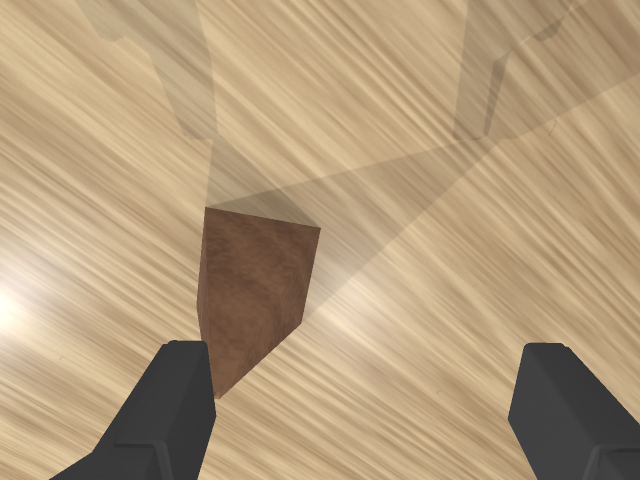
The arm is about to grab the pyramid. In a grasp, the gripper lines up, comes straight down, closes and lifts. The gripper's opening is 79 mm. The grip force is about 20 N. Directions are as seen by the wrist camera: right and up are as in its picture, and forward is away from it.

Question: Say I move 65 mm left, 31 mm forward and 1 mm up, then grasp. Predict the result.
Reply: It's held firmly, and lifts cleanly.

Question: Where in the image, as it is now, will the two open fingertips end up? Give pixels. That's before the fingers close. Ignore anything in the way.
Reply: (39, 346) and (275, 348)

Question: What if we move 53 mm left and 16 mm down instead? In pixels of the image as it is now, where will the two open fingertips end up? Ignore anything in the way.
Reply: (12, 440) and (313, 442)

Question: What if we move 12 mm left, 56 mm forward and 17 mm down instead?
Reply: (218, 376) and (420, 378)

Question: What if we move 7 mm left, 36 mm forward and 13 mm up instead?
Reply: (217, 308) and (447, 309)

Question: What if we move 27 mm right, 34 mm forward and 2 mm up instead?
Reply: (315, 341) and (547, 342)
